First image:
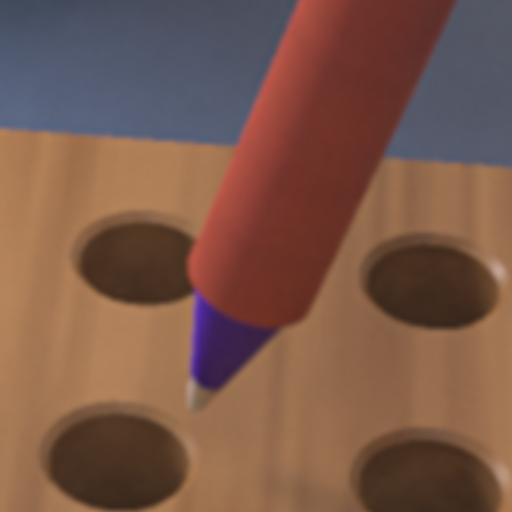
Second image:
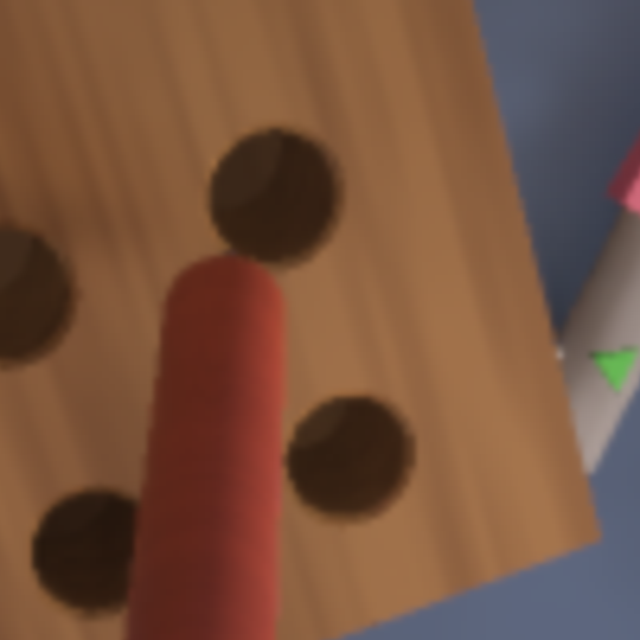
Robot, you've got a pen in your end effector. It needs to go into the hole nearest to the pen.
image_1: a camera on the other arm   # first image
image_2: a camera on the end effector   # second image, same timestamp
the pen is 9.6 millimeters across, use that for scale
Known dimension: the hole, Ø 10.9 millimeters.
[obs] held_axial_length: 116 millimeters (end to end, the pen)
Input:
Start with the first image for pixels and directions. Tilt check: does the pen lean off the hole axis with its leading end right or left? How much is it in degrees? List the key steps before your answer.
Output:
Leading end at (194, 408)
30 mm back along its center line: (336, 92)
If it were straight, that would be at (218, 82)
The difference has a component of 119.1 px right
At about 14.73 px/mm, that's 119.1 / 14.73 = 8.1 mm
Its rear end leans asin(8.1 / 30) = 16° that way, so its leading end points left
Final answer: Left, 16°
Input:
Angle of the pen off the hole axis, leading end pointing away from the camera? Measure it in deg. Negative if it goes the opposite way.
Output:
-2
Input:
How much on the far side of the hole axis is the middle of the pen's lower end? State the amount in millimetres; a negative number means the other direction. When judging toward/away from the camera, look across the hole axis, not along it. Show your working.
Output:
The first image: leading end at (194, 408), hole at (119, 455)
The second image: leading end at (229, 255), hole at (273, 198)
Let g be the gap along the axis, d the offset away from the first image's camera, and s the offset to the right in the first image
s ≈ 5.5 mm
In the first image it looks 3.9 mm out along the axis: 0.72 g + 0.69 d - 0.01 s = 3.9
In the second image it looks 0.4 mm out along the axis: 0.32 g + 0.85 d - 0.43 s = 0.4
Solving: g = 3.7 mm, d = 1.9 mm
Final answer: 1.9
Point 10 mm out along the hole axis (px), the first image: (124, 357)
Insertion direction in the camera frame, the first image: [0.00, 0.71, 0.70]
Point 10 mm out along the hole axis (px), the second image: (302, 226)
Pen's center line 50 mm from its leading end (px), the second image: (208, 528)
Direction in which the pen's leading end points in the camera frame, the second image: [0.02, -0.59, 0.81]
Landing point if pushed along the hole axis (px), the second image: (219, 244)
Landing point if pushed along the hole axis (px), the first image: (192, 443)
